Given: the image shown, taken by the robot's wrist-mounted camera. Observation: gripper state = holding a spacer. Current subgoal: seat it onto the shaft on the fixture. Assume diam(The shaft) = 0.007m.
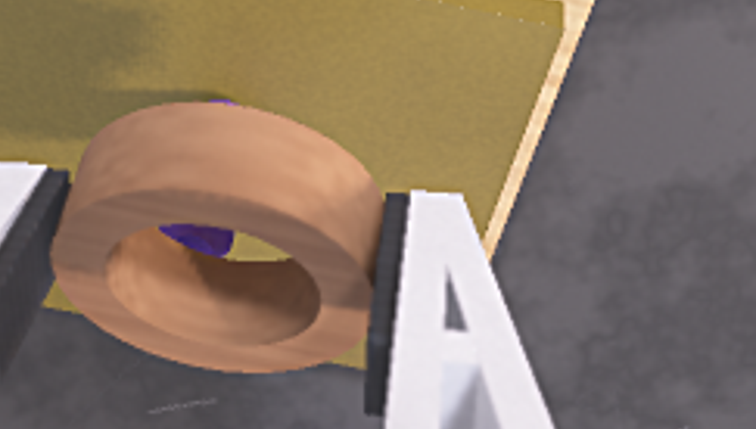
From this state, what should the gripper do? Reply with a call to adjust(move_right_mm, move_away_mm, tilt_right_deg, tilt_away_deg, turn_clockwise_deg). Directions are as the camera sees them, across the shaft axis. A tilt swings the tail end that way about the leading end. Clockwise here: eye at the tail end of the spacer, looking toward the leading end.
adjust(-2.5, 11.9, 0, -8, 0)
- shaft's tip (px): (192, 249)
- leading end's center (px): (233, 202)
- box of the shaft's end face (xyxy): [171, 235, 213, 263]
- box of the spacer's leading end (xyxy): [80, 99, 386, 288]
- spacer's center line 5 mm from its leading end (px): (221, 251)
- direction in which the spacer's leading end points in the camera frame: [0.12, -0.74, 0.66]
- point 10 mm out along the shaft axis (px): (170, 335)
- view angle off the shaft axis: 49°
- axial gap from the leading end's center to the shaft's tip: 4.3 mm
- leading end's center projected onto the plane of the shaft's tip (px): (241, 167)
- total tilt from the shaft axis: 8°
